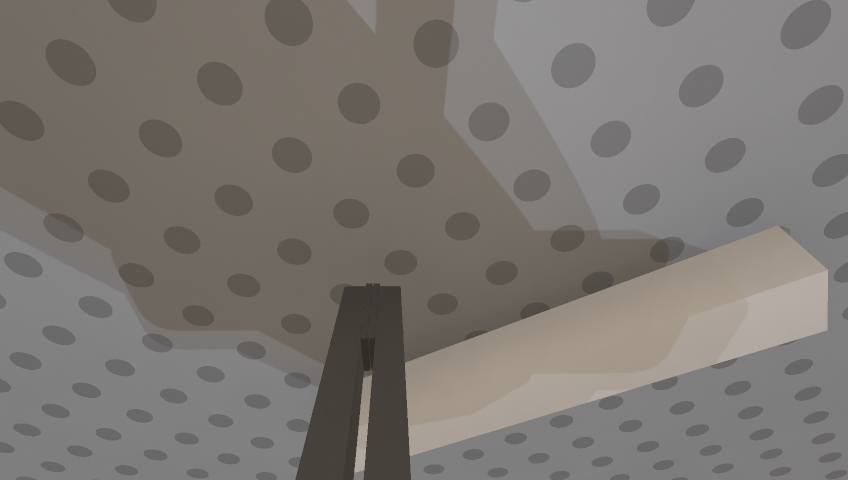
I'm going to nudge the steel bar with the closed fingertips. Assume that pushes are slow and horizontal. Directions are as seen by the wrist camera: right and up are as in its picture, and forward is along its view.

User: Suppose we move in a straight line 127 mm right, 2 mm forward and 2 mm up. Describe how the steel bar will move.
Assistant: It slides, and turns clockwise by about 10° (seen from above).

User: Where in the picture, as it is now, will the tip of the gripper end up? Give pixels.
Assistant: (839, 290)

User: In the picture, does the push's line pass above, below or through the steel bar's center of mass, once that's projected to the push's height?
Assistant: Above it

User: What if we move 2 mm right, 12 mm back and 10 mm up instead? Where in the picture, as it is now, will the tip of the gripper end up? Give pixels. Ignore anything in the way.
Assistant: (377, 263)

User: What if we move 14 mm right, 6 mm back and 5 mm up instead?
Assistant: (425, 282)

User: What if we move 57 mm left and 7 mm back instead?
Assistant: (144, 303)

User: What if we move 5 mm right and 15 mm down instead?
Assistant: (394, 356)
